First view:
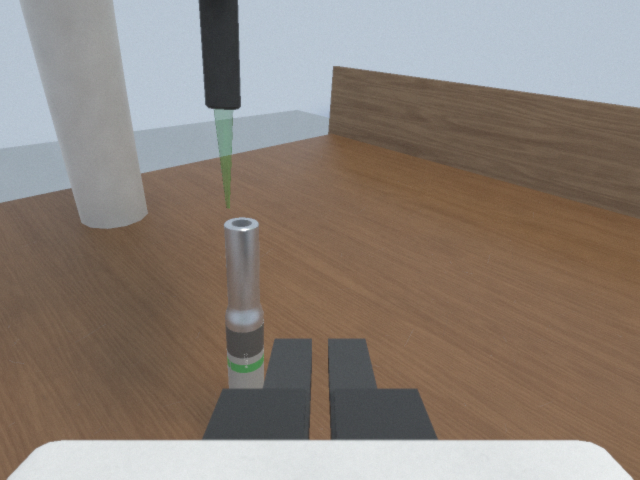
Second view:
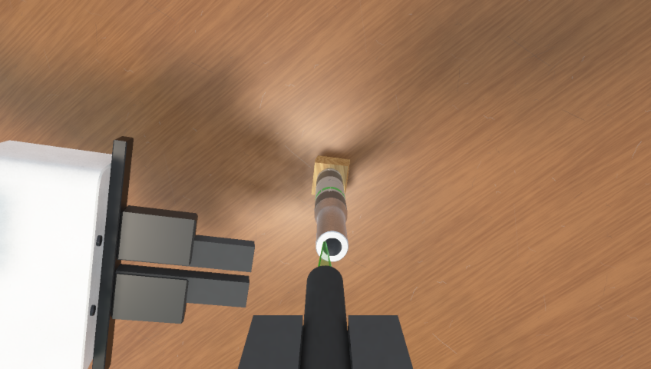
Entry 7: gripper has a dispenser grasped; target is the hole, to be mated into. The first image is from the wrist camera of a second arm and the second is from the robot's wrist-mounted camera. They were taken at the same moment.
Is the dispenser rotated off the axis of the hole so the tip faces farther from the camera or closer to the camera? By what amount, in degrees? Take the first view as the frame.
0°
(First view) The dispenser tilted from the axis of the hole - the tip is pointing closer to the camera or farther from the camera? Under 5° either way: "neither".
neither
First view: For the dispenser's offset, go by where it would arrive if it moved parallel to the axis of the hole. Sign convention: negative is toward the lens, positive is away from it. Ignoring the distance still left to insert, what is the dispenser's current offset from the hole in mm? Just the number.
-3
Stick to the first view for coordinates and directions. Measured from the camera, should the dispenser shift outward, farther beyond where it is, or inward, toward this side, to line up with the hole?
Outward
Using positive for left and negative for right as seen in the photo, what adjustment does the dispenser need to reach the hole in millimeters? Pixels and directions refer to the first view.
-5 mm
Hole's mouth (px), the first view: (241, 223)
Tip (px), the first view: (228, 208)
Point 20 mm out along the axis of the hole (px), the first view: (240, 176)
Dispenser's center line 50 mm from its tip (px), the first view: (221, 72)
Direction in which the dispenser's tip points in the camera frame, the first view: [-0.06, 0.92, 0.39]
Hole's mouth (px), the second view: (332, 247)
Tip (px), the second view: (324, 242)
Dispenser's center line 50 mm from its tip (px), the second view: (325, 296)
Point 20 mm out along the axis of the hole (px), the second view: (332, 265)
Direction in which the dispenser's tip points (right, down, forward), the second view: [0.00, -0.24, 0.97]
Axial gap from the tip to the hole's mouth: 8 mm
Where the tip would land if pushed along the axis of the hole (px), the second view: (324, 235)
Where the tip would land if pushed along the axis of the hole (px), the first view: (228, 226)
